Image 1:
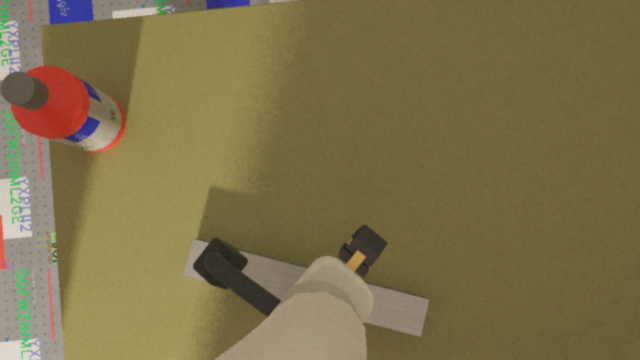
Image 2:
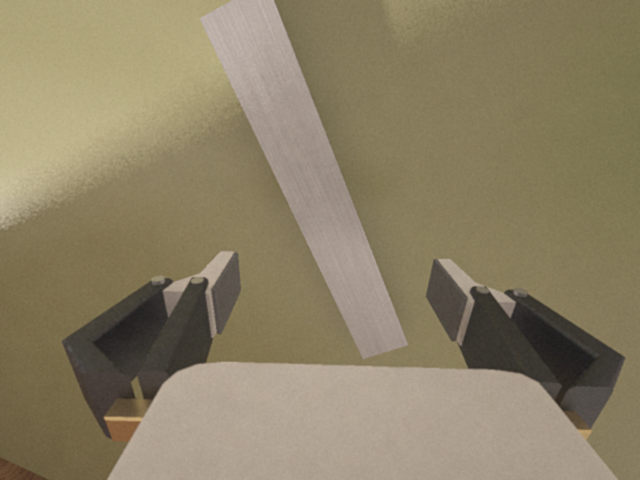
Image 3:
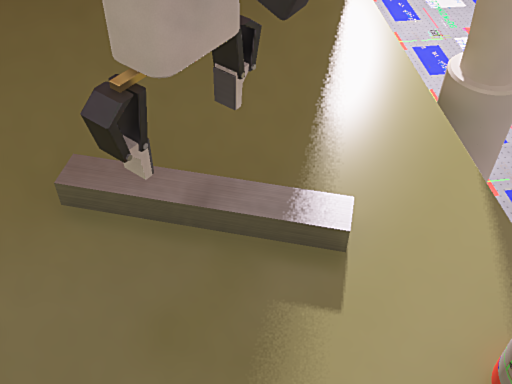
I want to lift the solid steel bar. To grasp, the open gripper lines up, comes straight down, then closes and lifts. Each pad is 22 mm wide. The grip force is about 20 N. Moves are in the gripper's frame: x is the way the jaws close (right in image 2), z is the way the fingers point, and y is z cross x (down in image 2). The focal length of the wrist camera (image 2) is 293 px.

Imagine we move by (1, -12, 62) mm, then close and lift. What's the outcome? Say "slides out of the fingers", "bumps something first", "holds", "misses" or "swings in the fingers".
slides out of the fingers

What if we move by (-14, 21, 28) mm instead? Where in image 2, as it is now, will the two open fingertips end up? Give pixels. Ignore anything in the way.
(231, 278) and (385, 283)

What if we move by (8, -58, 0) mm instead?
(248, 152) and (471, 161)

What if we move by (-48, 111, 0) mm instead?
(178, 417) and (325, 421)

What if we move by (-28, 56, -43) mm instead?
(160, 427) and (376, 433)
